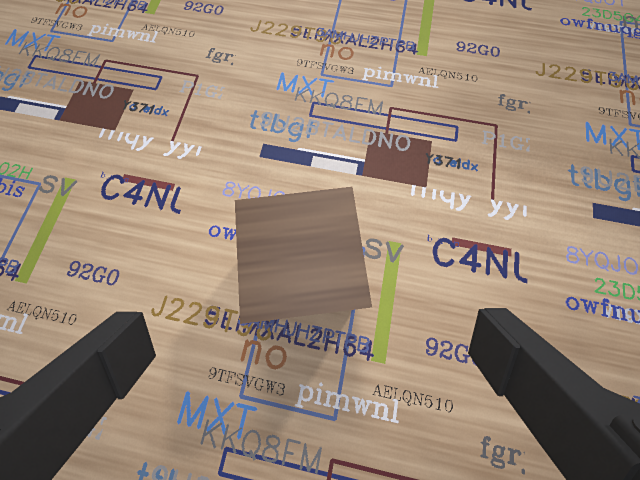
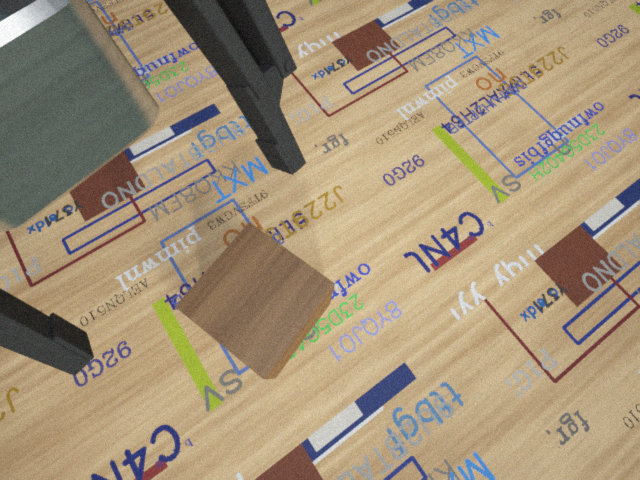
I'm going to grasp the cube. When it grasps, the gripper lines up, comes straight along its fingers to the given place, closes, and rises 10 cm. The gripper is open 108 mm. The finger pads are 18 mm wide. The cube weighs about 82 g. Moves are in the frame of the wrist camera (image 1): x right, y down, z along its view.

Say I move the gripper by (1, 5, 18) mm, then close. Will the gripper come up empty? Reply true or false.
true

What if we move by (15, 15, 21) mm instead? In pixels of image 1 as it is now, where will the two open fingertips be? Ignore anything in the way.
(219, 352) and (478, 349)

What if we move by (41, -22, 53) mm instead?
(289, 257) and (490, 255)
